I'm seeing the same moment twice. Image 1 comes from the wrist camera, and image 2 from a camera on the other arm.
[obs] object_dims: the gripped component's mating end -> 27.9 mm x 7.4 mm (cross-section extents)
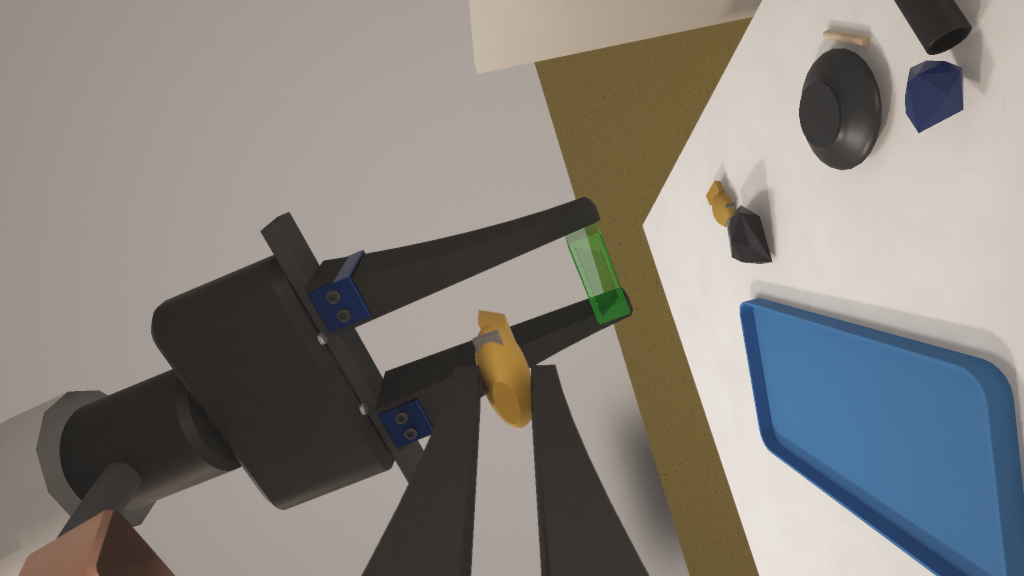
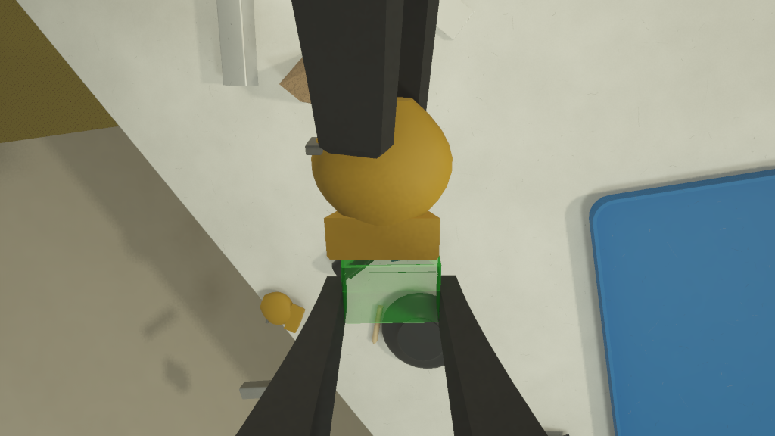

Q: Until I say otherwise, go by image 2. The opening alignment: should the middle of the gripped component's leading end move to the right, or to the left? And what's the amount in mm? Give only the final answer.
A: 2.2 mm right
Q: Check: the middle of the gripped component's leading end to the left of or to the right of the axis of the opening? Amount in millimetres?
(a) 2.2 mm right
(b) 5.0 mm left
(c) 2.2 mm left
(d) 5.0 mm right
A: c
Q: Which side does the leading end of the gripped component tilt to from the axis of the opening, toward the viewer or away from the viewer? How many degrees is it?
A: 1° toward
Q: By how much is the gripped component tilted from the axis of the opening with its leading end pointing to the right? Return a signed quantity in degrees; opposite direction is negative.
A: 0
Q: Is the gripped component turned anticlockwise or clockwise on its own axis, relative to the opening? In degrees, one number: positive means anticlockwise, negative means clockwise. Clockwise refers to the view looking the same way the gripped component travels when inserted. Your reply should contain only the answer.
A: -2
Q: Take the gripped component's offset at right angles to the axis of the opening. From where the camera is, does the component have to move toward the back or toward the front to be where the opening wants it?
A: back
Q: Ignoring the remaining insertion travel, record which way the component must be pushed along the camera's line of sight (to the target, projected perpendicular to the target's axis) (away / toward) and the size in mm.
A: Away, 37.1 mm
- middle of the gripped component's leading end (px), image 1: (504, 340)
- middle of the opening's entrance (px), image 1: (599, 279)
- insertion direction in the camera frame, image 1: [-0.01, -0.38, 0.93]
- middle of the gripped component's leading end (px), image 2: (383, 253)
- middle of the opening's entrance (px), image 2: (390, 257)
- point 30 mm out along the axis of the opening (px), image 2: (389, 177)
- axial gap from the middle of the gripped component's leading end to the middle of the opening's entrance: 23.3 mm
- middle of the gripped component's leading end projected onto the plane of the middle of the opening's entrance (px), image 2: (385, 326)
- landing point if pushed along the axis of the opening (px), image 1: (504, 311)
